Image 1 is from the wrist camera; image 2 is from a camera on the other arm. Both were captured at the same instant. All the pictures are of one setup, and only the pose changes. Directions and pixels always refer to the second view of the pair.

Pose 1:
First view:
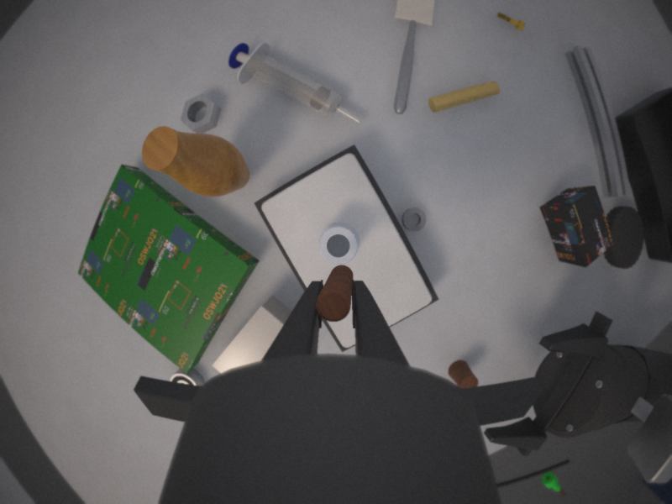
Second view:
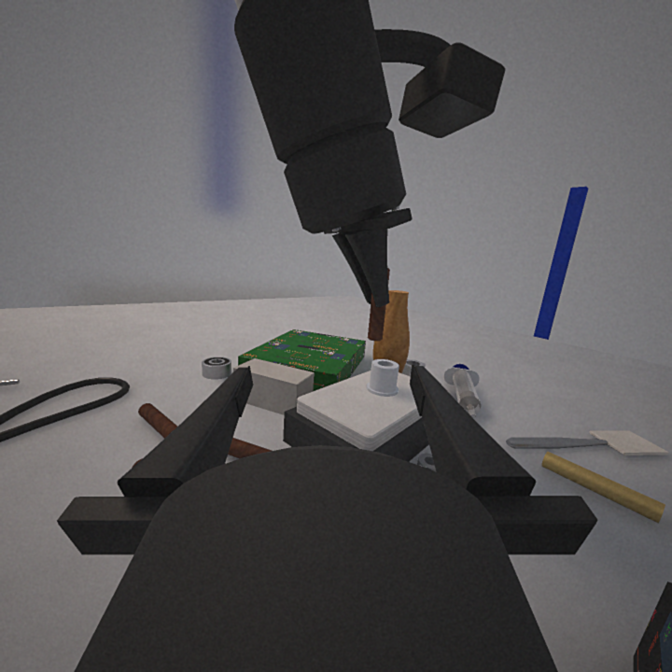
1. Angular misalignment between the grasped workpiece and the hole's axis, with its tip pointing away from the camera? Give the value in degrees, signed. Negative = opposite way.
-2.2

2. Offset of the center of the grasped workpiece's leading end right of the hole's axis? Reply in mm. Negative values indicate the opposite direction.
-10

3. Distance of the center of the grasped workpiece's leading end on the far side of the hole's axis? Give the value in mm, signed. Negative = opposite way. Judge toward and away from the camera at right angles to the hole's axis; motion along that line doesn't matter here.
-8

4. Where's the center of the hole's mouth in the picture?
(385, 363)

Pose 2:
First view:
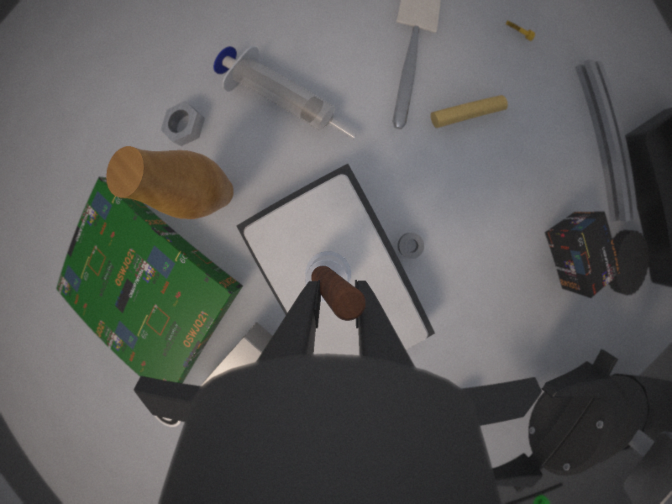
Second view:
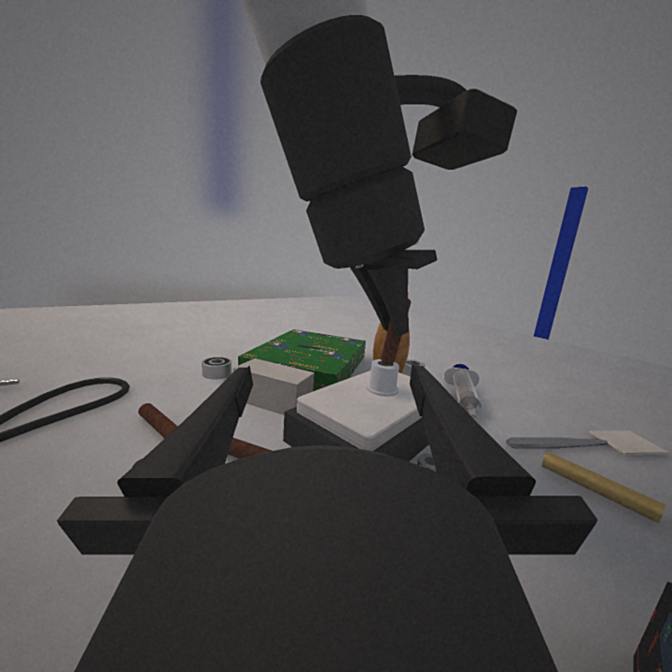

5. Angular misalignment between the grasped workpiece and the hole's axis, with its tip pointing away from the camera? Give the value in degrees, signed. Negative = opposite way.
10.9

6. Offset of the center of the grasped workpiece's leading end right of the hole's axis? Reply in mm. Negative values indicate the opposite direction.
1

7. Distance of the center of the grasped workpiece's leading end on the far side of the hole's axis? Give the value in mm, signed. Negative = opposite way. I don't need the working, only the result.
3

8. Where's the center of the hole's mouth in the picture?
(385, 363)

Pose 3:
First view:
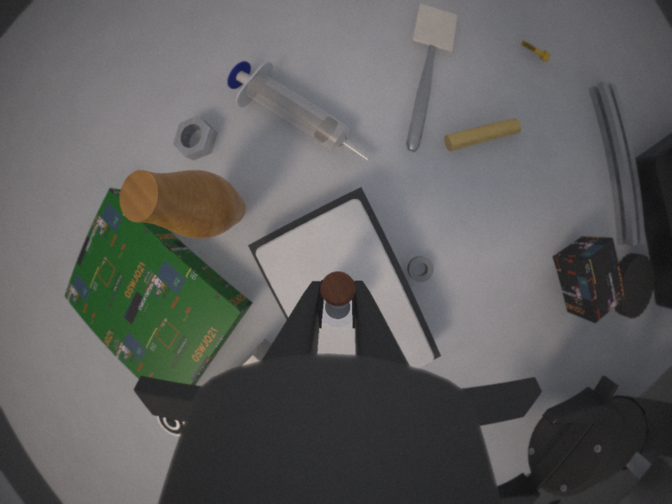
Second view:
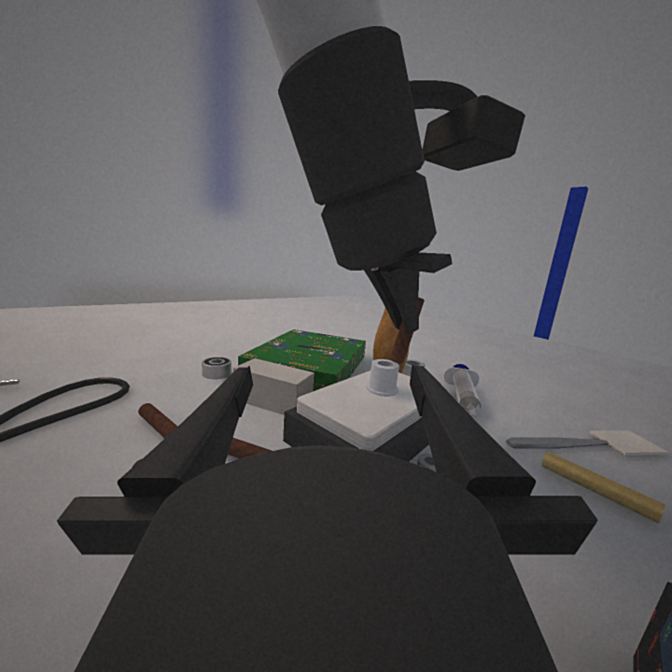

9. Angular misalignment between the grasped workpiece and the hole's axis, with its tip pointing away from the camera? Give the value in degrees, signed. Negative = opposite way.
-4.3

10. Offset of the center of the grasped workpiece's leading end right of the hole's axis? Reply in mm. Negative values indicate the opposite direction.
8

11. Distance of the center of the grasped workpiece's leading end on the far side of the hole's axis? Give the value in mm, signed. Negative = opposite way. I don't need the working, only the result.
5

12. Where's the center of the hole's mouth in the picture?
(385, 363)

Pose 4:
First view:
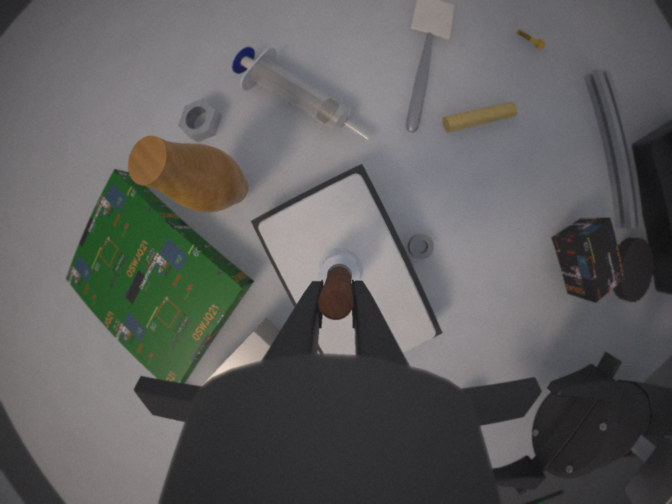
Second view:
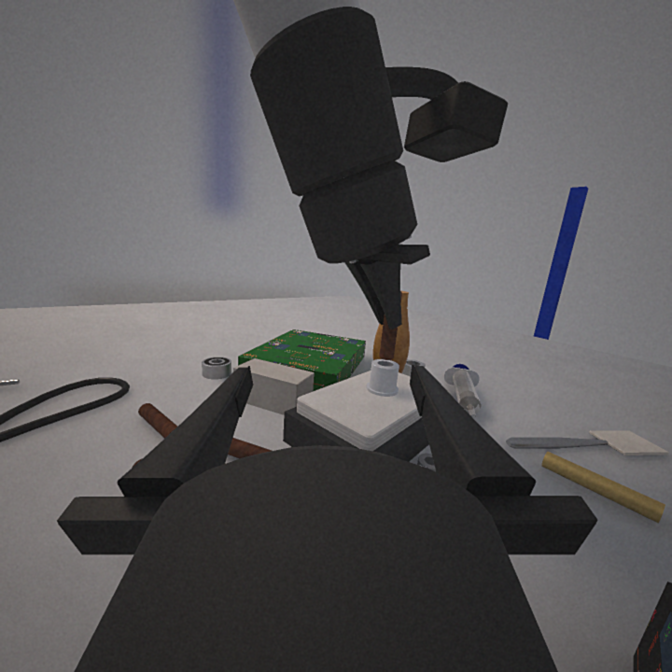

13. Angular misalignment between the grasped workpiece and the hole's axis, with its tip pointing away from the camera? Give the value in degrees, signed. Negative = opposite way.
0.0

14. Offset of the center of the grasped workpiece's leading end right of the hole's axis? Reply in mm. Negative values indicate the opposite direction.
0

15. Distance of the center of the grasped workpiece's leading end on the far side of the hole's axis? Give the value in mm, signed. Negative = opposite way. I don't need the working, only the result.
0

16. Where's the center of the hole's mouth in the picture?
(385, 363)
